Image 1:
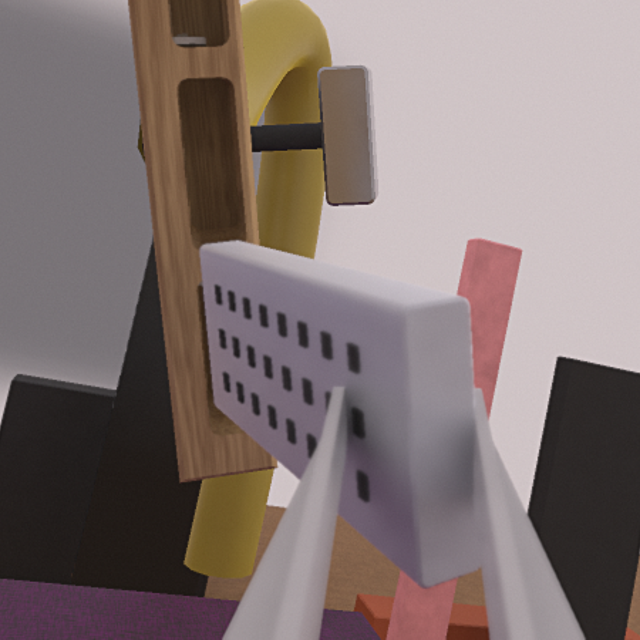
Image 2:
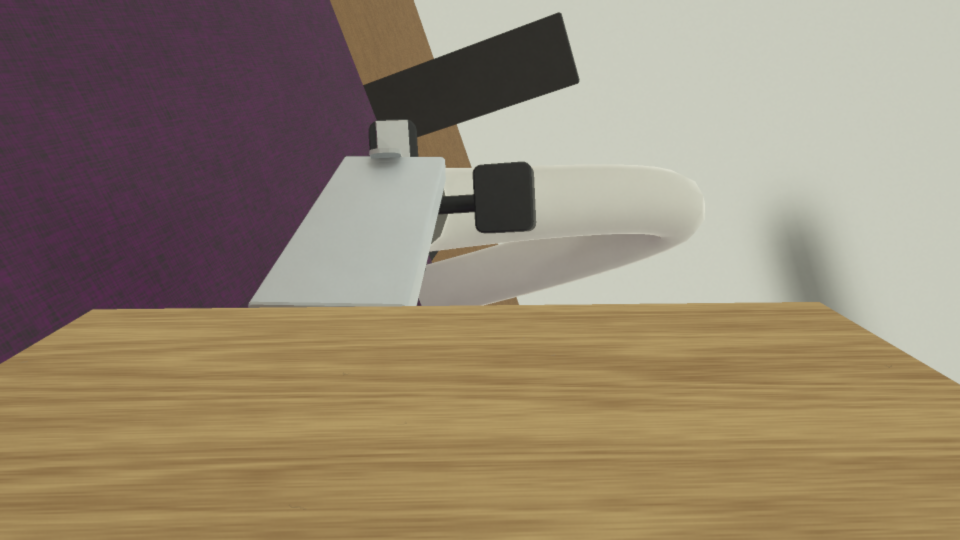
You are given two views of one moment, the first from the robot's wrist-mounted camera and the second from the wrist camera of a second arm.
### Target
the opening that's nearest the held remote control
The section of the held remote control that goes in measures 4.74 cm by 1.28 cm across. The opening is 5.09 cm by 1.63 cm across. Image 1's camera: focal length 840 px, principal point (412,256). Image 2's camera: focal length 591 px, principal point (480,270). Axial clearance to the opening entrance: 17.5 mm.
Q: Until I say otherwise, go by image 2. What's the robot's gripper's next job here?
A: Swing the held remote control's back end 4 degrees left and 15 degrees toward the bottom of the picture, pivoting on its tip. Move the held remote control 0.016 m left. Then slide it straight in.
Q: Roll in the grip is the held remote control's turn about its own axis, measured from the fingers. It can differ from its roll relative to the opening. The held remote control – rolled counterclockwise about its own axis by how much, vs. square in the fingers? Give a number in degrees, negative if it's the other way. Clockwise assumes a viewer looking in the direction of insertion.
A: 5
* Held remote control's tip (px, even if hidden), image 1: (228,324)
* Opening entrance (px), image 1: (230,357)
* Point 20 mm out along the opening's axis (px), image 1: (233,378)
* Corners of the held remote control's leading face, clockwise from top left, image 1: (200,246), (240,242), (255,397), (216,406)
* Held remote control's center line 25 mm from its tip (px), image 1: (256,339)
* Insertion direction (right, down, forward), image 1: [-0.25, -0.19, 0.95]
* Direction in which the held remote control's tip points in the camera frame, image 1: [-0.48, -0.09, 0.87]
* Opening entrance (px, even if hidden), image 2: (256,347)
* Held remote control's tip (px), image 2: (329,321)
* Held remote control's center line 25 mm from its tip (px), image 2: (348,276)
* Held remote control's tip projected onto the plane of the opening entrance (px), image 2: (315,345)
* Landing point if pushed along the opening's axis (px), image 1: (226,308)
